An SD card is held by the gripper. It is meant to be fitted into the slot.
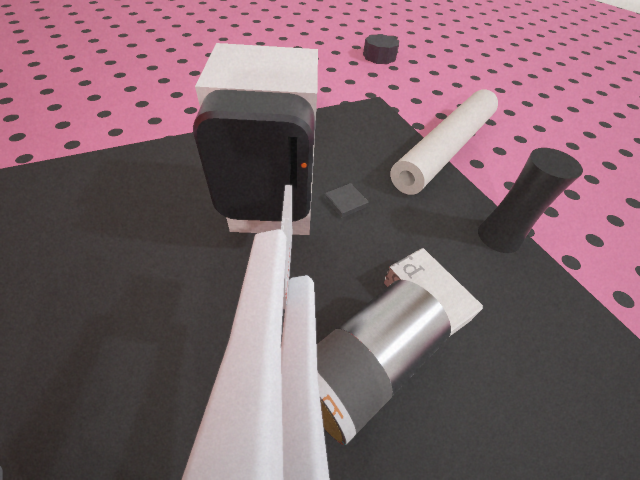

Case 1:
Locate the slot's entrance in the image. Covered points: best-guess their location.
[292, 164]
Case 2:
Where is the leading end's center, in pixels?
[289, 210]
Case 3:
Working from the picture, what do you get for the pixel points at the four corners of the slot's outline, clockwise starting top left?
[288, 136], [297, 137], [296, 188], [289, 188]
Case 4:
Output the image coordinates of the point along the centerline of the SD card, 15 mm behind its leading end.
[286, 244]
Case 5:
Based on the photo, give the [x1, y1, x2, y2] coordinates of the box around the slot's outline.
[288, 136, 297, 188]
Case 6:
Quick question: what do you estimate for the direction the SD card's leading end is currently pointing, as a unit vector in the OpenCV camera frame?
[0.01, -0.79, 0.62]
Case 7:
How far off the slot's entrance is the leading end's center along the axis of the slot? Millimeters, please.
26.1 mm
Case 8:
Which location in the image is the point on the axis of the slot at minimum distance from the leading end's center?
[288, 211]
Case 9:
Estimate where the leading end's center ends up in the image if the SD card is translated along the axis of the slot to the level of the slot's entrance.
[293, 163]
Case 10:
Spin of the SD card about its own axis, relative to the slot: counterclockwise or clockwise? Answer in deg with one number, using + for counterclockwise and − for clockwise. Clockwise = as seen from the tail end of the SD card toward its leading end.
0.0
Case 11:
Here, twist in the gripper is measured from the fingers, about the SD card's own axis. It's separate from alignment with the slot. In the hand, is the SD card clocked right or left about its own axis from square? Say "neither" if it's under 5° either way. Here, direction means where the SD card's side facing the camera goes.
right
